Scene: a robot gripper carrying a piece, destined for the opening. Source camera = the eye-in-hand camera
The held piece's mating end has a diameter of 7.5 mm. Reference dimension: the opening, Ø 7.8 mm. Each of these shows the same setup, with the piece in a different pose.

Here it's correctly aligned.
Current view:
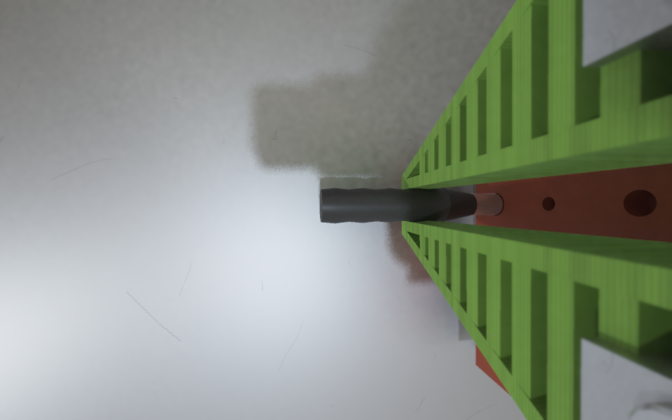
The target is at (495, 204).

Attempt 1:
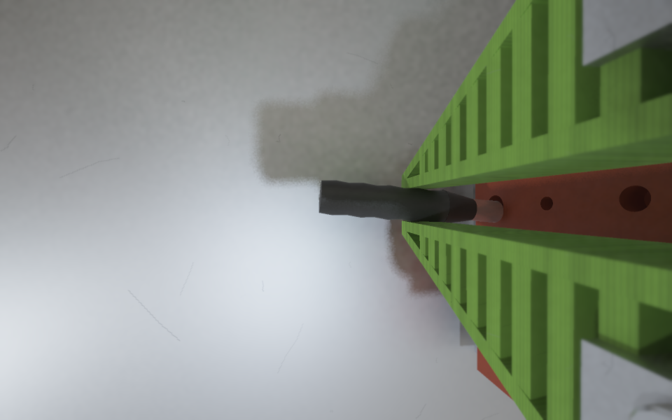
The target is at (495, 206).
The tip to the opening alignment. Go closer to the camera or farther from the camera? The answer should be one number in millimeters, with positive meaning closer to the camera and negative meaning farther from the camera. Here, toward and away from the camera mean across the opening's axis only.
-1.9
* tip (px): (496, 211)
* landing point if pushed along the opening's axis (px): (498, 211)
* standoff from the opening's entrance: 1.1 mm

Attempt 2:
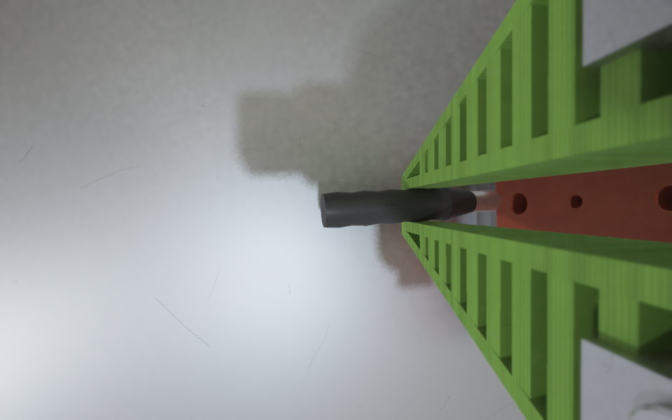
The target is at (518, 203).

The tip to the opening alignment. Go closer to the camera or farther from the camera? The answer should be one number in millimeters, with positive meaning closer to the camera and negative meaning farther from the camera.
-0.3
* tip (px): (493, 200)
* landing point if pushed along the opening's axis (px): (518, 199)
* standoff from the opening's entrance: 10.5 mm

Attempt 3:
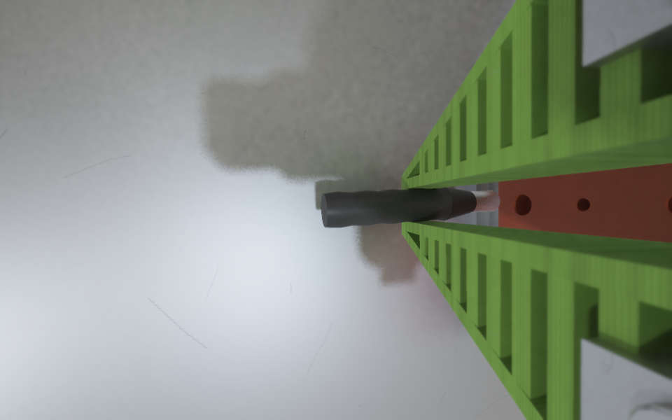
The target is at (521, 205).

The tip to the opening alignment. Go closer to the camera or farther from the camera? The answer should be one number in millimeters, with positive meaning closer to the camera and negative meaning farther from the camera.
-0.2
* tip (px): (492, 200)
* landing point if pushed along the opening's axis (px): (522, 200)
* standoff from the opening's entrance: 13.2 mm

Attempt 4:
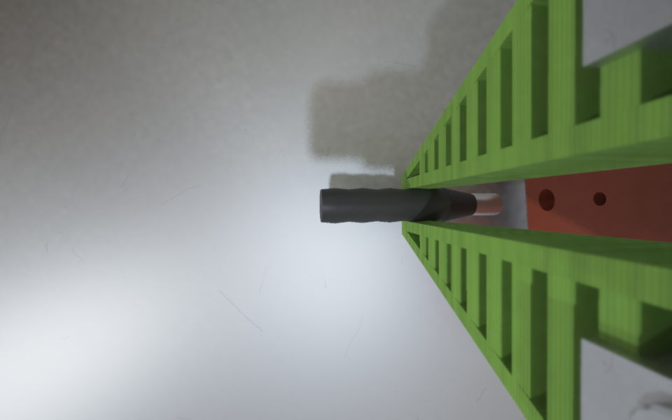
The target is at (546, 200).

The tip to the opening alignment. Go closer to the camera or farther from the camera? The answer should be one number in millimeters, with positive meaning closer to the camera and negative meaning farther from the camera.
-1.8
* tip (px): (495, 204)
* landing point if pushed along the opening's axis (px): (550, 200)
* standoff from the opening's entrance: 18.7 mm

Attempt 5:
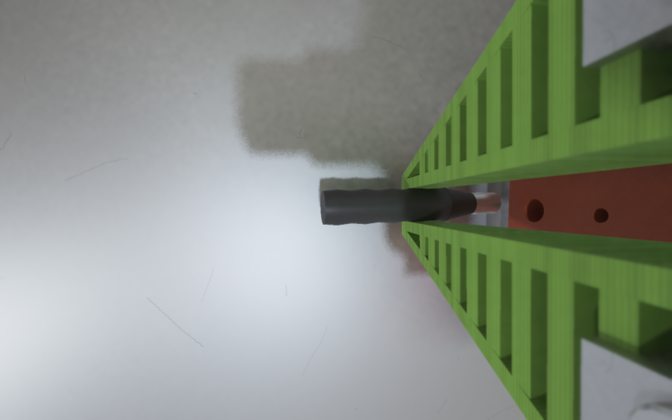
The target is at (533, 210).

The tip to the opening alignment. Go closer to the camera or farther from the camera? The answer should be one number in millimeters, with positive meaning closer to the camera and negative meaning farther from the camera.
6.7
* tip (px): (493, 202)
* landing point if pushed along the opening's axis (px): (517, 202)
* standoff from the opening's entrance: 9.7 mm

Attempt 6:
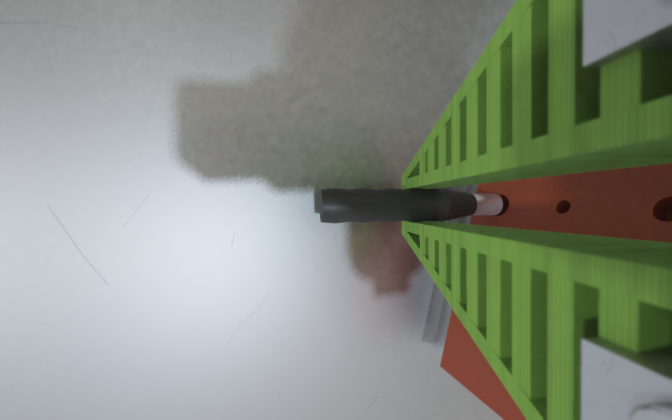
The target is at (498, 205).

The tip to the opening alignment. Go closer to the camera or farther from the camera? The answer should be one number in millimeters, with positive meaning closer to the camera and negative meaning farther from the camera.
0.0
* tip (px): (495, 204)
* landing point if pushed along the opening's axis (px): (498, 205)
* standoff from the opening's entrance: 1.5 mm

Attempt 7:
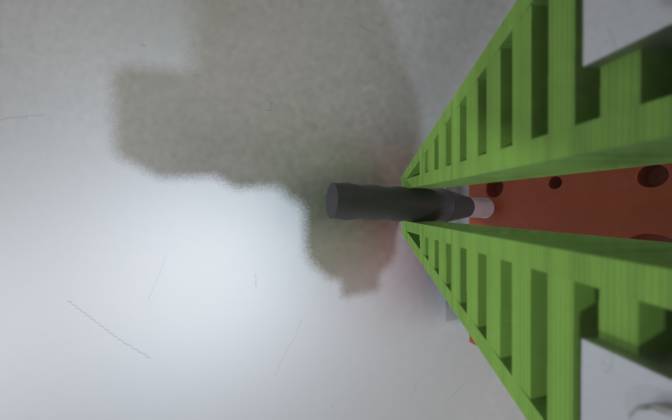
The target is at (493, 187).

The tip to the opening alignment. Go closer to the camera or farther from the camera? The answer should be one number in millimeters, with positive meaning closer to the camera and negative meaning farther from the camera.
0.8
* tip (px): (485, 208)
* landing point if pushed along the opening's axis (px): (490, 207)
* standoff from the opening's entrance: 2.7 mm
